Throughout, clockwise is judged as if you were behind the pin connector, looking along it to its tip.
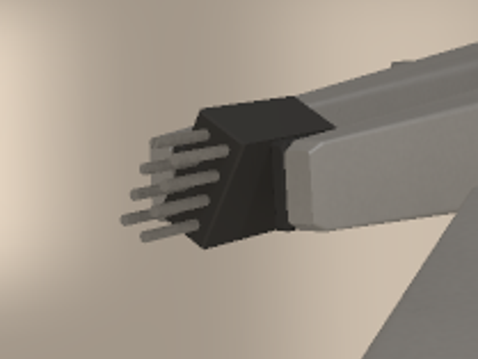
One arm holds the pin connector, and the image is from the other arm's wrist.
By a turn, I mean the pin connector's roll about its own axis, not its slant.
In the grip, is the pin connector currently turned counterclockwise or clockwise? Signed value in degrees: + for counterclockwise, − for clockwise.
30.8
